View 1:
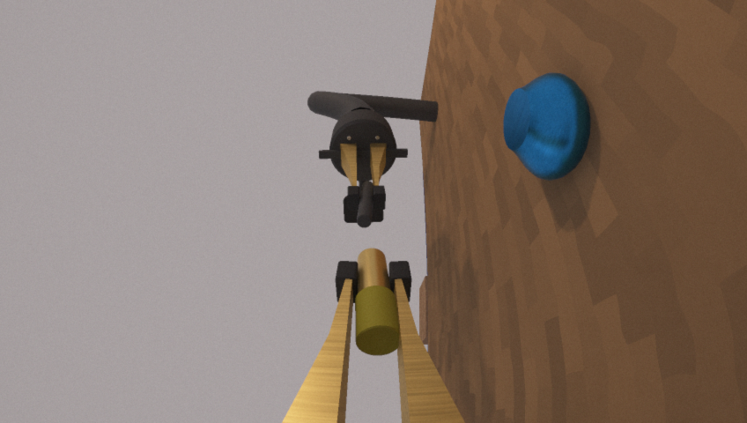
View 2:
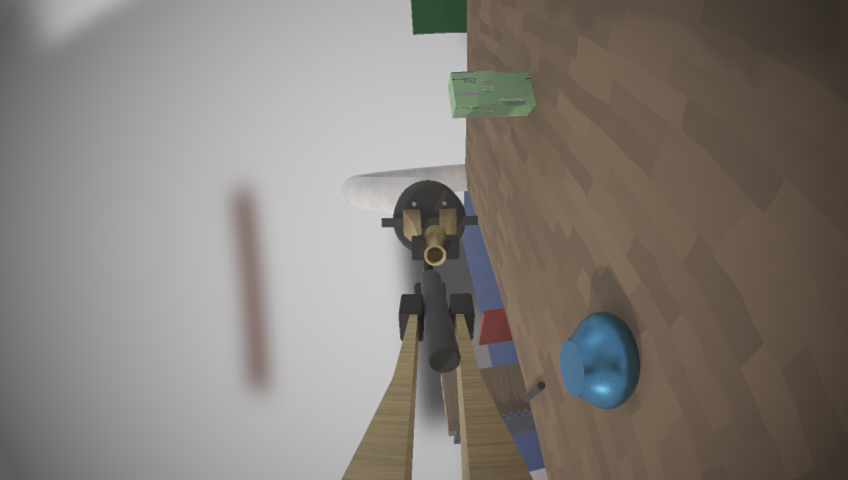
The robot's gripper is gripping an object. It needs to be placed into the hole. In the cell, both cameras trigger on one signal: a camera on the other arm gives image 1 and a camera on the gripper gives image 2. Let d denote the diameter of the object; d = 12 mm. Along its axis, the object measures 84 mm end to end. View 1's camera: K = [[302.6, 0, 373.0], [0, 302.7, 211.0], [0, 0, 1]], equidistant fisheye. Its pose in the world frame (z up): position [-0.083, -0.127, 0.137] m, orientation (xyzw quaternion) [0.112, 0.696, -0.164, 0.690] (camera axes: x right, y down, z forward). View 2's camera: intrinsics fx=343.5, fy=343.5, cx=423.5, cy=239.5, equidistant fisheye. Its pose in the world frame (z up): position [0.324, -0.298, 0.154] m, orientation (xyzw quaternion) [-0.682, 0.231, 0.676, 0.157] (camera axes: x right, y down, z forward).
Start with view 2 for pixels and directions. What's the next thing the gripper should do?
Swing the object's back end 4.3° left, pivoting on its leading end. Shift the object 2.8 mm right and 6.1 mm away from the camera. Then push it straight in.
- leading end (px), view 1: [364, 221]
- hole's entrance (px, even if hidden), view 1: [371, 260]
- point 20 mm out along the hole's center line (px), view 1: [370, 243]
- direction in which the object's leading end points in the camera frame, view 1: [-0.02, 0.42, -0.91]
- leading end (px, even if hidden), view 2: [430, 278]
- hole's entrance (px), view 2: [435, 255]
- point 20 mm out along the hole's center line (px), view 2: [435, 263]
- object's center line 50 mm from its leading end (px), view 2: [437, 318]
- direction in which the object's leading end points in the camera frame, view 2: [-0.05, -0.26, 0.96]
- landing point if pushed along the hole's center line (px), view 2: [431, 247]
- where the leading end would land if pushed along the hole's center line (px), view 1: [367, 268]
